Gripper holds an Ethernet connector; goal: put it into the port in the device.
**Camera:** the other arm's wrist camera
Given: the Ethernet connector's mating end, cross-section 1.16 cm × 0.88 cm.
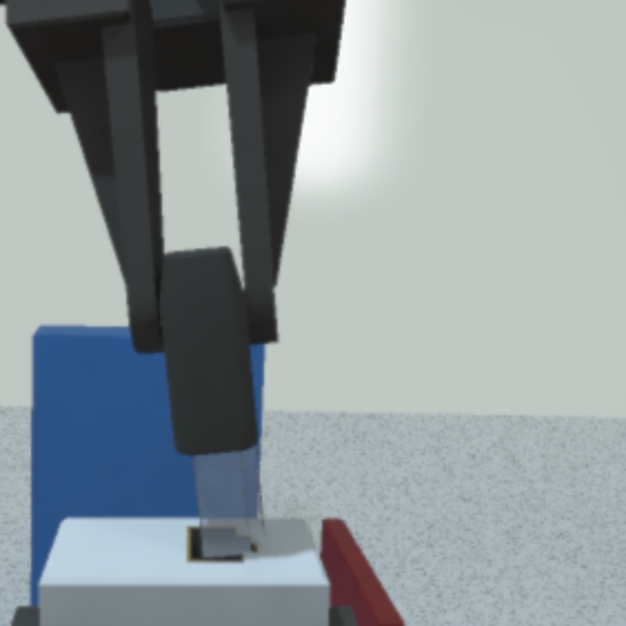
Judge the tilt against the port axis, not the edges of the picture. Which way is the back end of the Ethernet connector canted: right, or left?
It's canted left.
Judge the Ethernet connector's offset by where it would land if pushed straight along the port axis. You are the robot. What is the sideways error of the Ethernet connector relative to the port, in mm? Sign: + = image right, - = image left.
+1.7 mm
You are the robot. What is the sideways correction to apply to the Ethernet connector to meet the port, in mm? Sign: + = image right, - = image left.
-1.7 mm
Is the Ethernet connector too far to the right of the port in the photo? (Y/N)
Y
